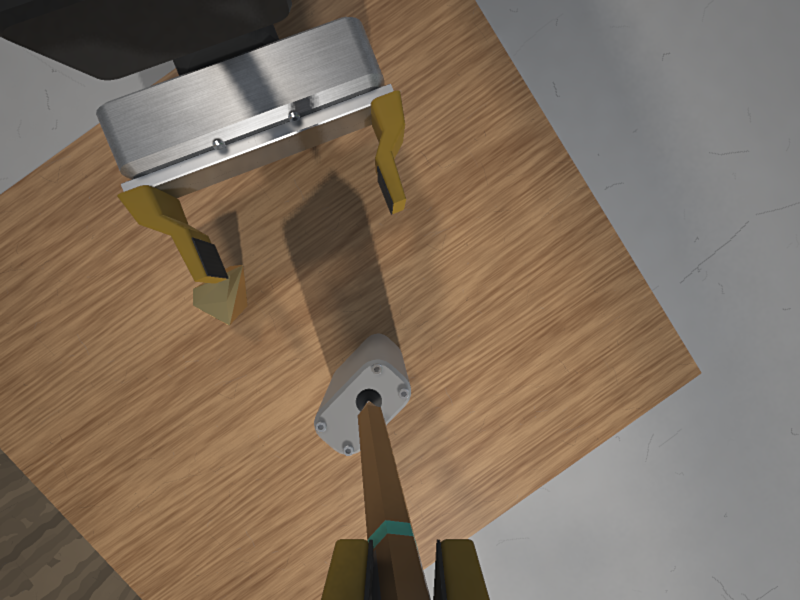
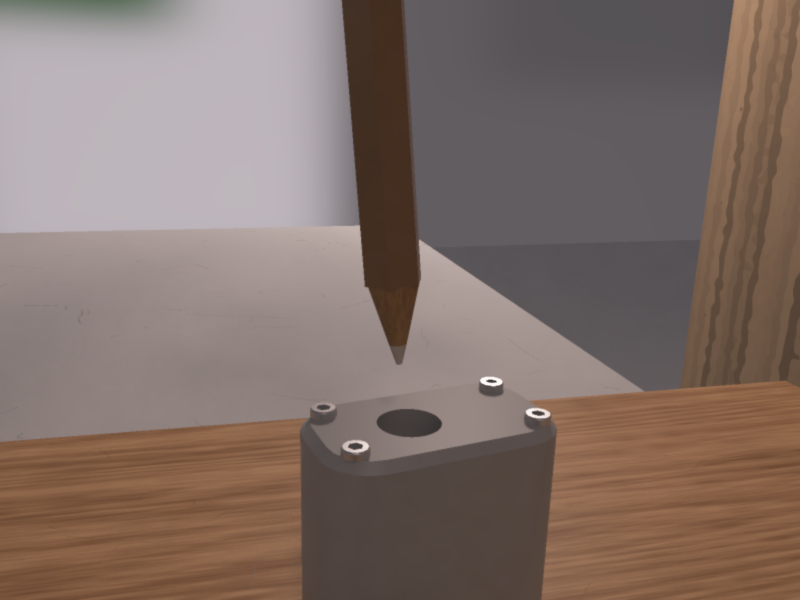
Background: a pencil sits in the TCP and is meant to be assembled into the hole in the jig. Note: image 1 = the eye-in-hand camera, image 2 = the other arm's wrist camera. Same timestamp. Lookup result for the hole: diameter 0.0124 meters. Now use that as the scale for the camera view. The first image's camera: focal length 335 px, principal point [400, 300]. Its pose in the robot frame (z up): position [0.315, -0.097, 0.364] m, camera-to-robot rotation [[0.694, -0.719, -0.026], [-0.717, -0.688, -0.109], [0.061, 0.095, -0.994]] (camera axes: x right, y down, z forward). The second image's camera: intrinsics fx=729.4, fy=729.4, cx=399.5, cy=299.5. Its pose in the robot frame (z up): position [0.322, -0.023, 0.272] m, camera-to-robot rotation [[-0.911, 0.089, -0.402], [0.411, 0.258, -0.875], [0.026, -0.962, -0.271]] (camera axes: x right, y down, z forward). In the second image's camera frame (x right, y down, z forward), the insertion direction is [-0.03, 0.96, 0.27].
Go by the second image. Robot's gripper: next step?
Swing the pencil's back end 5° to the right, pivoting on its leading end. Shift the pencil 2.2 mm to the right and 4.7 mm away from the viewer. Then guide it straight in.

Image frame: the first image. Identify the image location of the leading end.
[368, 402]

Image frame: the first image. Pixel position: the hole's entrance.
[368, 401]

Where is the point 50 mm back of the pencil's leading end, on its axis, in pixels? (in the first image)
[380, 472]

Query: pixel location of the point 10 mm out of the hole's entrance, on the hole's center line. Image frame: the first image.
[368, 410]

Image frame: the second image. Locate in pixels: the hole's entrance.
[409, 422]

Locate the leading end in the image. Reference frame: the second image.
[399, 363]

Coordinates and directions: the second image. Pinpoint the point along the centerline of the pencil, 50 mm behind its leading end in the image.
[378, 69]

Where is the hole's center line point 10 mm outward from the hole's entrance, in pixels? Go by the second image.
[410, 372]

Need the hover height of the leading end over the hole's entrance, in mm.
13.5 mm

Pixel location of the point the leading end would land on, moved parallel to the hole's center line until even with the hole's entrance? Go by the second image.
[397, 433]

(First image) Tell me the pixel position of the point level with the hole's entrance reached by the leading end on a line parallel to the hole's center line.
[369, 390]

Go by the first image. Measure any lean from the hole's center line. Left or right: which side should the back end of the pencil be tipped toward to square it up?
Left

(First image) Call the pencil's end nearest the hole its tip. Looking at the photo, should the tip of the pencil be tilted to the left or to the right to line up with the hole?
To the right.
